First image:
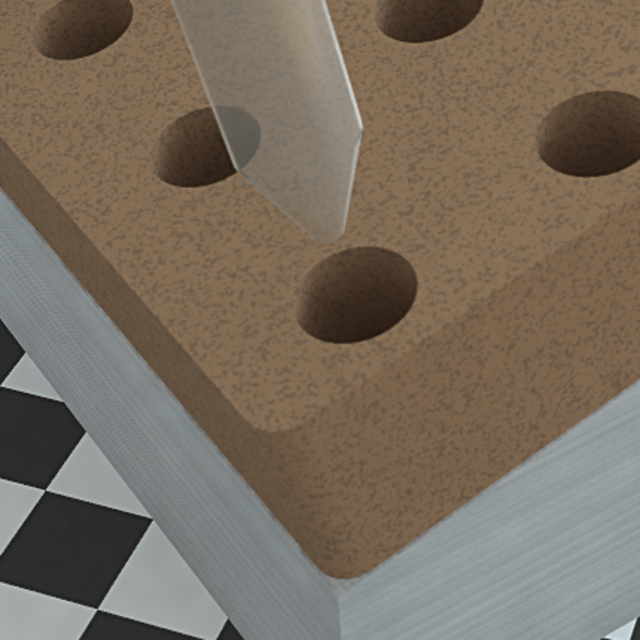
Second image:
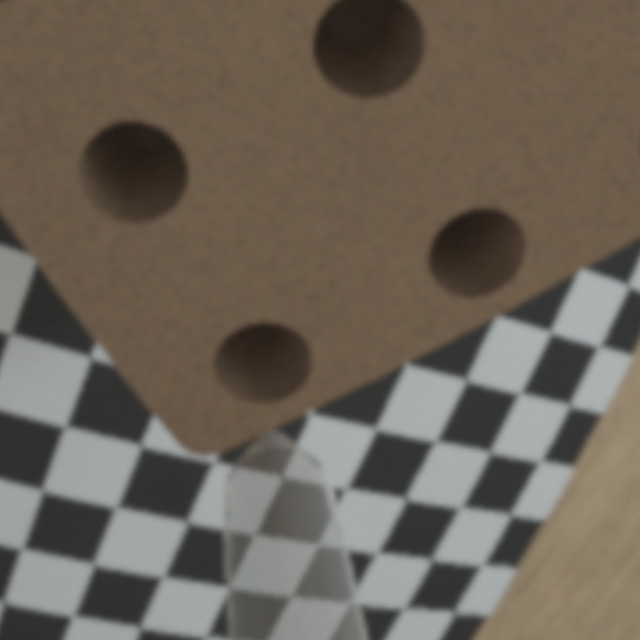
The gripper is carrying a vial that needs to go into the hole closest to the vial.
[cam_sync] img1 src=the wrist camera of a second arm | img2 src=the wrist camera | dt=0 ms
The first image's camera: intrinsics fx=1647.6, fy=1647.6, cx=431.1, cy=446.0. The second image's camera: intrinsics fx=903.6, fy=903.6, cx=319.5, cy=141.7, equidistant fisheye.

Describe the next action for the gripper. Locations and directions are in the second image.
Swing the vial's back end 7 degrees away from the camera, pivoting on its leading end. Shift the vial 5 mm toward the camera. Then guide it straight in.
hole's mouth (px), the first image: (355, 294)
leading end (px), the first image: (328, 233)
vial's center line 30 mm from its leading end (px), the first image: (267, 53)
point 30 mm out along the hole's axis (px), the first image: (302, 149)
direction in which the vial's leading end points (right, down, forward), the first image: [0.22, 0.67, 0.71]
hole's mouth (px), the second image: (263, 364)
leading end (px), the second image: (271, 440)
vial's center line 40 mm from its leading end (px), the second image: (290, 586)
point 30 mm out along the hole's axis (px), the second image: (274, 463)
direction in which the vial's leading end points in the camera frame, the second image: [-0.11, -0.24, 0.96]
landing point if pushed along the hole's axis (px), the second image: (265, 383)
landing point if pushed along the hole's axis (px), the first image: (359, 316)
